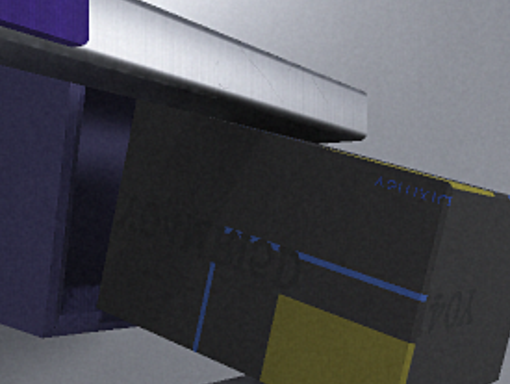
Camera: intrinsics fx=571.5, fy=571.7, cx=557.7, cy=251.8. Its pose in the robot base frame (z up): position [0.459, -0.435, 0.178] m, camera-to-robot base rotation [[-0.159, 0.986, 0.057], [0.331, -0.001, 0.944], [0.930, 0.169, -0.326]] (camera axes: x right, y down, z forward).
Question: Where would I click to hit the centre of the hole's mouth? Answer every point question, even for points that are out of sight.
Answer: (197, 203)

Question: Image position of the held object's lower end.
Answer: (210, 210)

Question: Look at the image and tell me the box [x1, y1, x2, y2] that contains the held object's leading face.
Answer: [98, 101, 296, 302]

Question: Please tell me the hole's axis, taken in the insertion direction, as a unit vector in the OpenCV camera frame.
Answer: [-0.93, -0.17, 0.33]

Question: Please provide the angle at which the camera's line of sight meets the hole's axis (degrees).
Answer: 38.5°

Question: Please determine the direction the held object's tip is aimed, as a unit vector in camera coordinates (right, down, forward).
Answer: [-0.91, -0.27, 0.31]

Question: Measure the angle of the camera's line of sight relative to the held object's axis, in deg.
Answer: 41.3°

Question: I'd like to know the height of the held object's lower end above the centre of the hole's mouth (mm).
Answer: 5.6 mm

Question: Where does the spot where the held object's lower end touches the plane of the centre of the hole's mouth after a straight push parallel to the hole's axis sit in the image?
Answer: (193, 207)

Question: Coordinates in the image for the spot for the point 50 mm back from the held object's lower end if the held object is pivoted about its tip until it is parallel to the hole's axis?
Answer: (388, 246)

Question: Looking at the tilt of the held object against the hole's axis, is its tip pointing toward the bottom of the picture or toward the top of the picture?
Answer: Up

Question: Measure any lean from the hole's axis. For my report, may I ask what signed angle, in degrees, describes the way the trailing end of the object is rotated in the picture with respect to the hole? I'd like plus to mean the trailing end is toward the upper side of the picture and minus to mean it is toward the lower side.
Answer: -5.8°

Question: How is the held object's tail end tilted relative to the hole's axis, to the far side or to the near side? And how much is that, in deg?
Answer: Far side, 1.4°

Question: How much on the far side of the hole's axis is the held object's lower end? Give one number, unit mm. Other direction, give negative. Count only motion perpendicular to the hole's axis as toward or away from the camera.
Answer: -0.8

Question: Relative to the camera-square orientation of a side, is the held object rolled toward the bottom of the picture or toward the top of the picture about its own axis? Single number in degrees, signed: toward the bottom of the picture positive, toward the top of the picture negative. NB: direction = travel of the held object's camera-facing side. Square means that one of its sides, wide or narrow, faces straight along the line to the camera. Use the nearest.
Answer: +12.7

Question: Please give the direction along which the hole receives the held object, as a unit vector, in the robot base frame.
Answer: [0.00, 0.00, -1.00]

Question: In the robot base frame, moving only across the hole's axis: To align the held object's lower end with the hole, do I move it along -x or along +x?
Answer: -x

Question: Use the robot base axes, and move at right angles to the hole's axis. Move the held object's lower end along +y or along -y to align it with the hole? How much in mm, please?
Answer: +y, 0.9 mm

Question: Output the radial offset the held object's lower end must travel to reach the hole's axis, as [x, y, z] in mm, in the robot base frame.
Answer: [-0.9, 0.9, 0.0]

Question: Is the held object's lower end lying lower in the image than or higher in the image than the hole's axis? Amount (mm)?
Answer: Lower, 1.0 mm
